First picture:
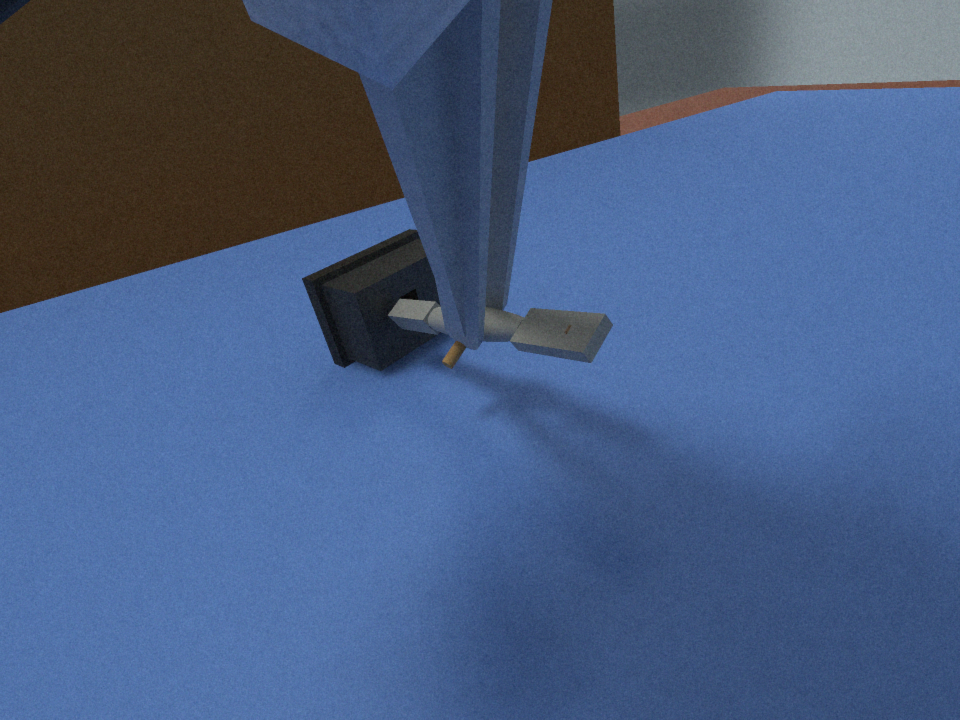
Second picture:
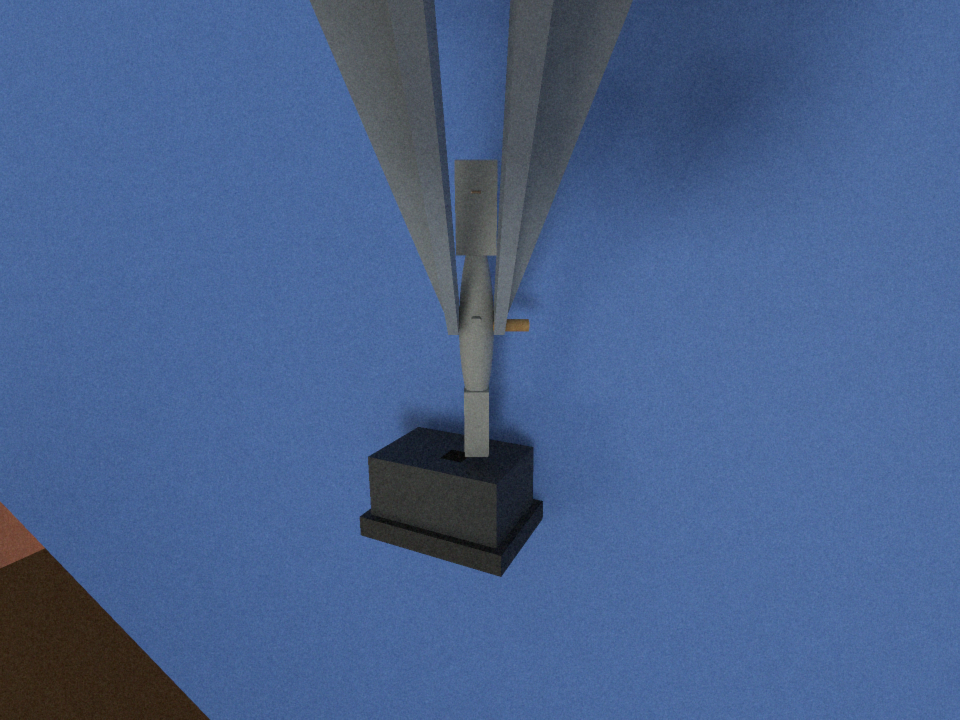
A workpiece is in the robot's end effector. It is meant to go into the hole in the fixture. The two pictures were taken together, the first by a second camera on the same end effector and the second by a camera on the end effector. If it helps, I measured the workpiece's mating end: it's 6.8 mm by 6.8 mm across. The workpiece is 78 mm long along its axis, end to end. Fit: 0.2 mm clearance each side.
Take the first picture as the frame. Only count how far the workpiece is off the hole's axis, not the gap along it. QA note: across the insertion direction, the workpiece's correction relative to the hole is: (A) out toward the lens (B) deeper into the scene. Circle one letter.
B

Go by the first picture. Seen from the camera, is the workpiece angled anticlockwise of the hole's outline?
Yes

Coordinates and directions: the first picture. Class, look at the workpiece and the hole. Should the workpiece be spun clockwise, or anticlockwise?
clockwise

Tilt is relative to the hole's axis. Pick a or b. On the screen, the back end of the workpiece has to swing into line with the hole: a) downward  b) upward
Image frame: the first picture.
a

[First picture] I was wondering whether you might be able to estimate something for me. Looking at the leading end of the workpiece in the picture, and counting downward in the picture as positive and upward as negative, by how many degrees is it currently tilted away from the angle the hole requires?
+4°

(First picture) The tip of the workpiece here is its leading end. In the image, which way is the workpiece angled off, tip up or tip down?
Tip down

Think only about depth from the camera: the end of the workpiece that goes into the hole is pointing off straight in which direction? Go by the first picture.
Away from the camera

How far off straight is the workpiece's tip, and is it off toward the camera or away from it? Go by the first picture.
9°, away from the camera

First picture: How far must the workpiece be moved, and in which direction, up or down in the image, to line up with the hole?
4.1 mm up
